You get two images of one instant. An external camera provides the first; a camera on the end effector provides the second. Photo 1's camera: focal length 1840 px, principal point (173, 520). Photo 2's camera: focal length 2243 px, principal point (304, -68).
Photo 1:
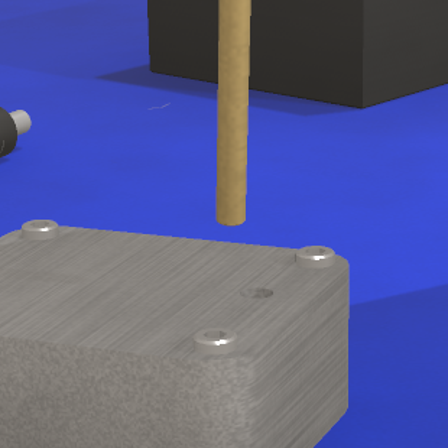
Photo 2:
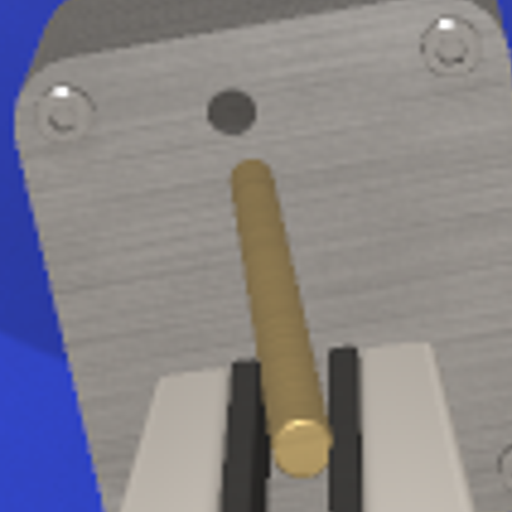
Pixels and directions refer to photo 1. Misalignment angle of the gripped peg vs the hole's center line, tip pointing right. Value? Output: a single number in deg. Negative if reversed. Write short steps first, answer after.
Tip at (230, 220)
20 mm back along its center line: (233, 83)
If it were straight, that would be at (227, 78)
The difference has a component of 5.6 px right
At about 7.37 px/mm, that's 5.6 / 7.37 = 0.8 mm
Its tail end leans asin(0.8 / 20) = 2° that way, so its tip points left
Answer: -2

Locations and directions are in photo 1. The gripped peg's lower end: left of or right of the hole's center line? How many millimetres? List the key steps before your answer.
Tip at (230, 220), hole at (256, 293)
Gap along the axis ≈ 10.9 mm
Pushed straight in, it lands at (232, 294)
Its miss has a component of 24.4 px left
Scale that way ≈ 6.97 px/mm
Offset = 24.4 / 6.97 = 3.5 mm
Answer: Left, 3.5 mm

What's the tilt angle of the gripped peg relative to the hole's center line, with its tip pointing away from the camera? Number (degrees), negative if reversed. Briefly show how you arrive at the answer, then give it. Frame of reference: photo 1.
Tip at (230, 220)
20 mm back along its center line: (233, 83)
If it were straight, that would be at (227, 78)
The difference has a component of 4.1 px towards the camera
At about 1.59 px/mm, that's 4.1 / 1.59 = 2.6 mm
Its tail end leans asin(2.6 / 20) = 7° that way, so its tip points away from the camera
Answer: 7

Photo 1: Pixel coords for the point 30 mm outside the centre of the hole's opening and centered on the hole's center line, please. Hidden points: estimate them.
(253, 83)

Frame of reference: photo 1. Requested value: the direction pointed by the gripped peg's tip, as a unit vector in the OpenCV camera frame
[0.00, 0.84, 0.54]

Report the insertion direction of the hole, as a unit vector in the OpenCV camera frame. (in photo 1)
[0.03, 0.90, 0.43]

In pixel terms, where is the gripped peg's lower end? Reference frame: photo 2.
(251, 179)

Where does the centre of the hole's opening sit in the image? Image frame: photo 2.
(232, 112)

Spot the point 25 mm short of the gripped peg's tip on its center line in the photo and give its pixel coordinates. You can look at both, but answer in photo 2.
(267, 263)

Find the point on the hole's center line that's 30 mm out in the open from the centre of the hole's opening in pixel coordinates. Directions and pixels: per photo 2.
(217, 234)

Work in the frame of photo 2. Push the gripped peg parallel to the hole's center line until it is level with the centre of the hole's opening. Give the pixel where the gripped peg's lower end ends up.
(255, 138)

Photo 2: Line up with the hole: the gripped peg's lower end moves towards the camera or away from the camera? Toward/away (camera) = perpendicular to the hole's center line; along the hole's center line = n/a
Towards

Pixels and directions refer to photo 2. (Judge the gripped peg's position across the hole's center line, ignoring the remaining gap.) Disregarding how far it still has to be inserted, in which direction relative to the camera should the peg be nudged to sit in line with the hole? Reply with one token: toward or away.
toward
